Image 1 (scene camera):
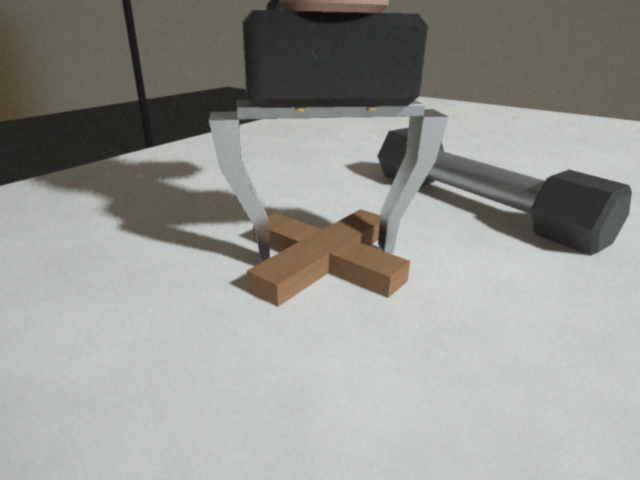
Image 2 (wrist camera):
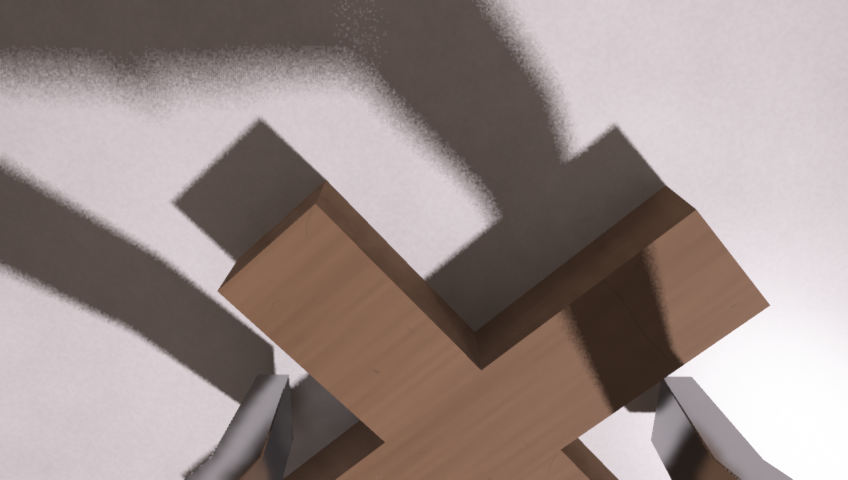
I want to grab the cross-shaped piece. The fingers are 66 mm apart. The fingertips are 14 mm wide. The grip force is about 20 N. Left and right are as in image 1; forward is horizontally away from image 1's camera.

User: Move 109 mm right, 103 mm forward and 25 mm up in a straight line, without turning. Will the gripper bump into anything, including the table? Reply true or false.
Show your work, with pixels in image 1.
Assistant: Path of the gripper's tip: (326, 252) to (466, 161)
Height above the table: 4 mm to 29 mm
After 9 mm, a finger hits the cross-shaped piece at (279, 243).
Answer: true
